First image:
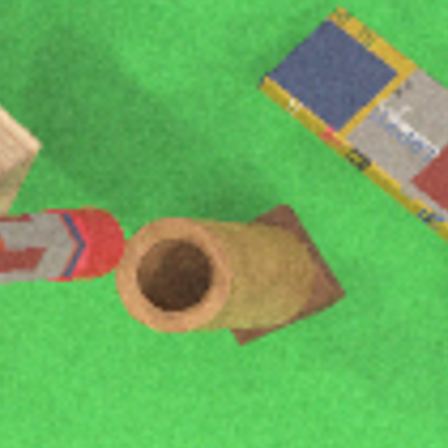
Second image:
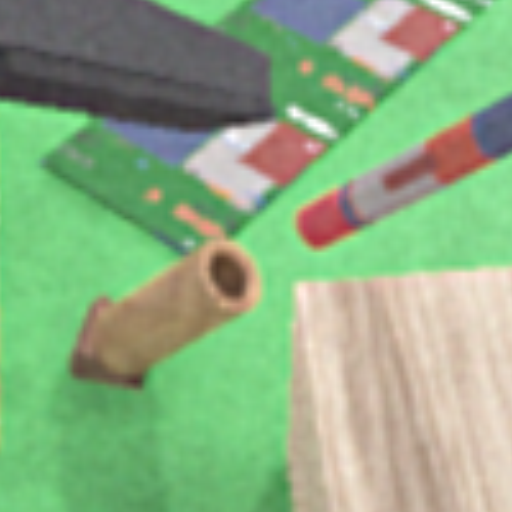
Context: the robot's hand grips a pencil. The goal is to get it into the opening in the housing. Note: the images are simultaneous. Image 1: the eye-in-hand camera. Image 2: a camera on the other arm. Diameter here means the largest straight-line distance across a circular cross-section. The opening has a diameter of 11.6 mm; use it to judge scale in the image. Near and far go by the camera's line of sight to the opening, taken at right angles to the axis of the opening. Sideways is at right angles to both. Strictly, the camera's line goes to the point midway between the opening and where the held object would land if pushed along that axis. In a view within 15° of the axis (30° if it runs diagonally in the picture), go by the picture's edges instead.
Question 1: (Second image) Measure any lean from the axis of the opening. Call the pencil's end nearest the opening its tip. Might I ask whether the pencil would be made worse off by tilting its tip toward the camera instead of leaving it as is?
Yes
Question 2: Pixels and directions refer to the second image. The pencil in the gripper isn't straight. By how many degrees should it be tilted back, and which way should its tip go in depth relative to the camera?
3°, tip away from the camera
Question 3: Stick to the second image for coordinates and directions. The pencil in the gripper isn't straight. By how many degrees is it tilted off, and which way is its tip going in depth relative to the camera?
3°, tip toward the camera
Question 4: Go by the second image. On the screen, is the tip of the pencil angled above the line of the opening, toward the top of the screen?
Yes
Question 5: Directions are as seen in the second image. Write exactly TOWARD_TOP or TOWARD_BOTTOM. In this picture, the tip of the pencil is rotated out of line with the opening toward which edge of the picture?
TOWARD_TOP
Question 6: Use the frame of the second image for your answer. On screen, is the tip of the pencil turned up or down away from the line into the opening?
up
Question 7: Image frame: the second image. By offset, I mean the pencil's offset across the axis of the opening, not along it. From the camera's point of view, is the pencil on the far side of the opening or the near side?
The near side
